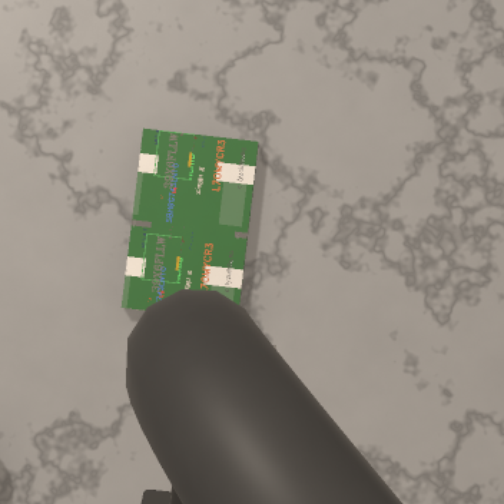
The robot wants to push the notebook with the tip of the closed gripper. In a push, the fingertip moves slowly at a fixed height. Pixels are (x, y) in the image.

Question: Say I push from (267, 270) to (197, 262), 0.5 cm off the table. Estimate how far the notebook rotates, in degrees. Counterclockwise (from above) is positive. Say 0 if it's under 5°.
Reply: -20
